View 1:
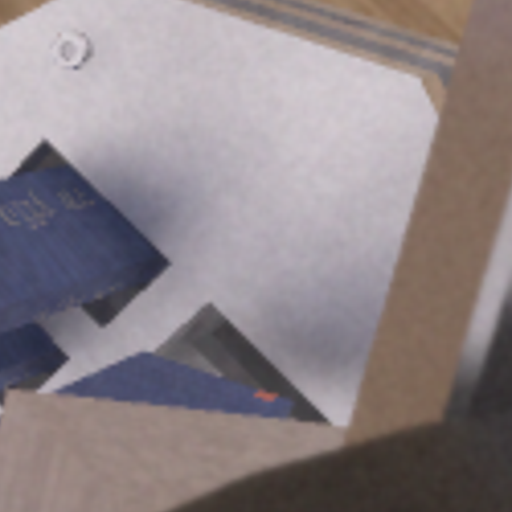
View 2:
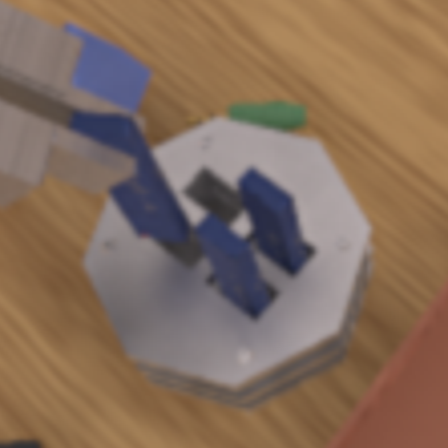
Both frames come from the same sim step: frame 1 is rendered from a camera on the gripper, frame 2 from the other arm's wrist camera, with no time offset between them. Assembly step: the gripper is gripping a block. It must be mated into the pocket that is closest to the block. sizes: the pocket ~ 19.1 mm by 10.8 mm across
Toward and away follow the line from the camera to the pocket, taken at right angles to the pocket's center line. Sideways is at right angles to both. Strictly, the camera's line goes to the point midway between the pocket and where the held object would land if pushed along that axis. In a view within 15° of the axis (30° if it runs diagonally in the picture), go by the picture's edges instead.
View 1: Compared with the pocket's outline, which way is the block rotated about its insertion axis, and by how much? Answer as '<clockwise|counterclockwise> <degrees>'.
counterclockwise 30

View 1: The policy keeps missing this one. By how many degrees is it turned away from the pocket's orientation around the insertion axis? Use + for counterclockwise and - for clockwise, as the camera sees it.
30°

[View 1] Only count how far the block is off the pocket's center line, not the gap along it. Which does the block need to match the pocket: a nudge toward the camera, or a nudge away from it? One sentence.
It needs a nudge away from the camera.

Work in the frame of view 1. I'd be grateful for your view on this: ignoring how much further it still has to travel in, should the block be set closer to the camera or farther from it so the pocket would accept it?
farther
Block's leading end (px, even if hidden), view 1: (209, 402)
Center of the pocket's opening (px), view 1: (241, 404)
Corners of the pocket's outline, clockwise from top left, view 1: (137, 365), (209, 300), (355, 446), (274, 508)
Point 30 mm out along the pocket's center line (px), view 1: (113, 473)
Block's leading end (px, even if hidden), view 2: (165, 230)
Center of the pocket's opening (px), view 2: (179, 237)
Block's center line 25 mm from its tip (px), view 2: (141, 192)
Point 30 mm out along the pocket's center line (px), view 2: (156, 192)
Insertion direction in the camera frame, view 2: [0.02, 0.30, 0.95]
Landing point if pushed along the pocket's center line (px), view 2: (174, 248)
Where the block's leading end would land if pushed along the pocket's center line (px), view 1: (257, 377)

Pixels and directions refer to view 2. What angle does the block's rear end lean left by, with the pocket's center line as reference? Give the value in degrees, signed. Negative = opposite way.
+2

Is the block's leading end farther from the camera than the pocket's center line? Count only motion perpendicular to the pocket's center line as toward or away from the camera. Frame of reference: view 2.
No

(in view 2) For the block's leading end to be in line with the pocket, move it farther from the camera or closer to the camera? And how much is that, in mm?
2 mm farther
